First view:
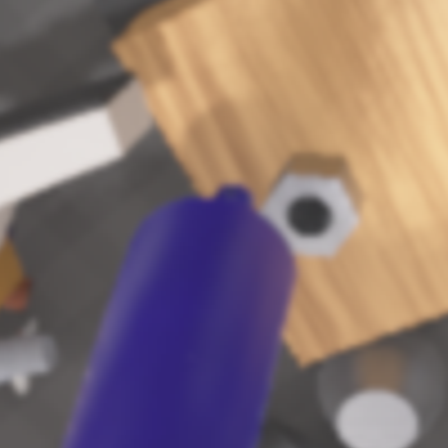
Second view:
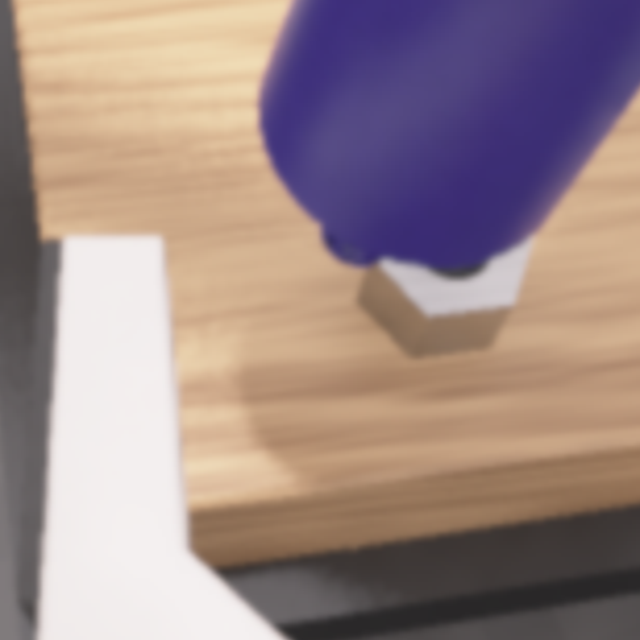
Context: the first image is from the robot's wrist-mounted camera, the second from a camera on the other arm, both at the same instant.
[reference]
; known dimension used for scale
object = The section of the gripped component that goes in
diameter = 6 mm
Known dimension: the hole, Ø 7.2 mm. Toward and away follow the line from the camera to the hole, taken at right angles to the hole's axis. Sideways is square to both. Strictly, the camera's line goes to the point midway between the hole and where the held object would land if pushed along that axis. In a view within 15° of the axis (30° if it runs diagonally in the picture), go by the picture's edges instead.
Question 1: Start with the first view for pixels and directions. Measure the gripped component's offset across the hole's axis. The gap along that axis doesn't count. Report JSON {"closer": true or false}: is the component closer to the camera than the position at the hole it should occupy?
{"closer": true}

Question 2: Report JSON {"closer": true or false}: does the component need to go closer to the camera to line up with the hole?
{"closer": false}

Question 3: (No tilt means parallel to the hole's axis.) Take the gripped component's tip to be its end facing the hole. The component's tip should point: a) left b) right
b

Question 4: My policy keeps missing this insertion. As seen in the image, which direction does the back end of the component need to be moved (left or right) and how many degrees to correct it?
Left, 2 degrees

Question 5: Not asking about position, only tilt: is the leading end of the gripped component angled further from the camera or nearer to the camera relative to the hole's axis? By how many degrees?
6 deg nearer

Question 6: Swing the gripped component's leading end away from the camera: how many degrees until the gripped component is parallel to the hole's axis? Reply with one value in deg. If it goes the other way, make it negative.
6
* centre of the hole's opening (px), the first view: (309, 216)
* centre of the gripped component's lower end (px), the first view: (233, 199)
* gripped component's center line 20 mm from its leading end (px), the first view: (206, 285)
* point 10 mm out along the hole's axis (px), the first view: (300, 247)
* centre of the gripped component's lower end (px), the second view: (355, 235)
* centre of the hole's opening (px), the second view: (452, 243)
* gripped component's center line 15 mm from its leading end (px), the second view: (409, 134)
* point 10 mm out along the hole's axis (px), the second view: (476, 183)
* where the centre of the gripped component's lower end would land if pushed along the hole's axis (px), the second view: (336, 304)
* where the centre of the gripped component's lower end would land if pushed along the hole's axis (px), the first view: (248, 165)
